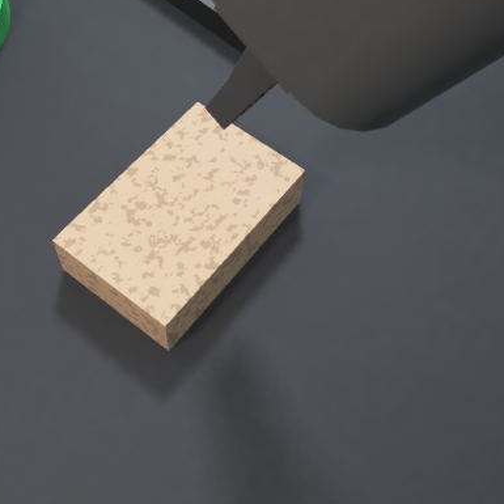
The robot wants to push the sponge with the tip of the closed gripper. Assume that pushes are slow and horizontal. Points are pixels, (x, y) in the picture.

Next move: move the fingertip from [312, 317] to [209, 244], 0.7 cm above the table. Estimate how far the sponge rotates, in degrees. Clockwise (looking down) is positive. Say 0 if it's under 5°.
0
